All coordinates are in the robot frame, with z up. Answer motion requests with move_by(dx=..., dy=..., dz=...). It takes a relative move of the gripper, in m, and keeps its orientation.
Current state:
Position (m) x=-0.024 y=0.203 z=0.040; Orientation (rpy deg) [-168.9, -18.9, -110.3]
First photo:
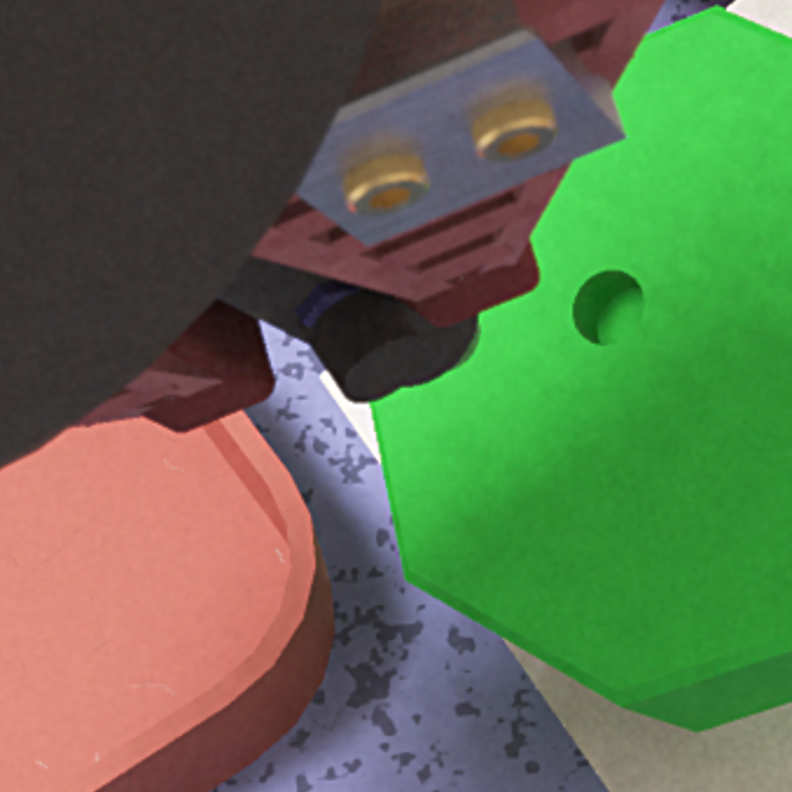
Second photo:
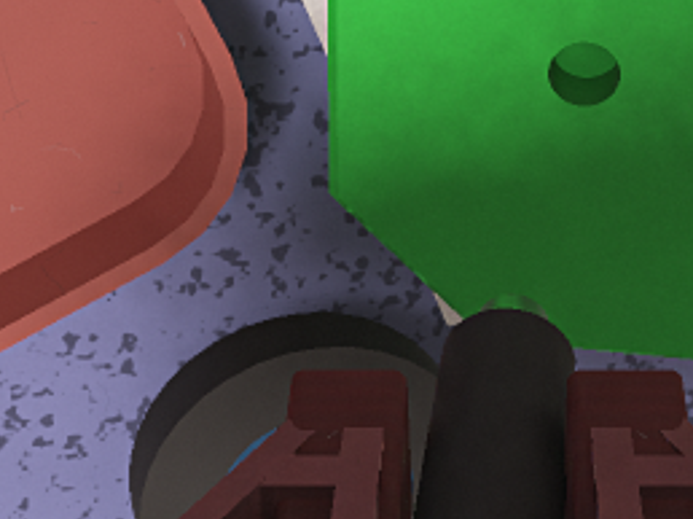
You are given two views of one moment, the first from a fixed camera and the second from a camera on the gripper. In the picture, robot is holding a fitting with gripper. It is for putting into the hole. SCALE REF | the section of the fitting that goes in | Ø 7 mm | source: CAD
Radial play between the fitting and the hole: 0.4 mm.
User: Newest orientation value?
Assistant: [-168.9, -18.9, -110.3]
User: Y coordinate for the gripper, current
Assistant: 0.203 m
